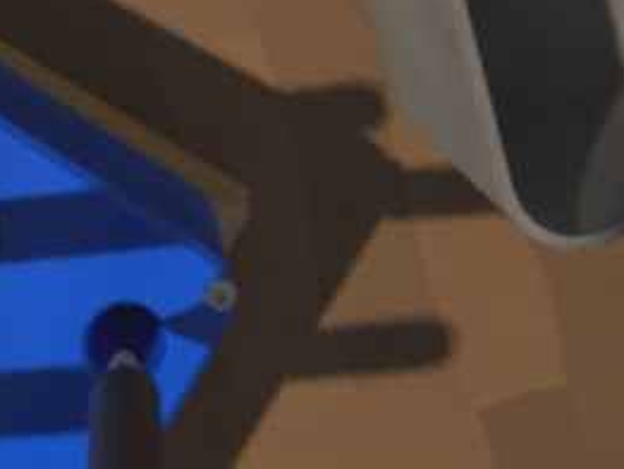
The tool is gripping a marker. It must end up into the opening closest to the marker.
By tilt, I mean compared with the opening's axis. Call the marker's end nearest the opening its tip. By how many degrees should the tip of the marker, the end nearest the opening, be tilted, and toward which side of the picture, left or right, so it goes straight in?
2° to the right
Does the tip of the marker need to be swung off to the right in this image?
Yes.
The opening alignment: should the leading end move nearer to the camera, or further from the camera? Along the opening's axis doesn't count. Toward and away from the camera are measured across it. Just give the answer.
Further
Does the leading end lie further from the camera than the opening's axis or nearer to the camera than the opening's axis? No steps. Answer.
Nearer
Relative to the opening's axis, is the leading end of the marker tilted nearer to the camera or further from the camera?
Nearer
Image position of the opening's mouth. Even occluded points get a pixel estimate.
(127, 346)
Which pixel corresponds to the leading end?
(123, 348)
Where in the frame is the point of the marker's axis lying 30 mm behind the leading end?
(126, 434)
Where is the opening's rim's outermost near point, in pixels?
(128, 304)
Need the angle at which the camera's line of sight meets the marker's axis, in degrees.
25 deg
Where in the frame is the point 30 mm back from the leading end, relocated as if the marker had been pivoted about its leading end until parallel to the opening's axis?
(121, 427)
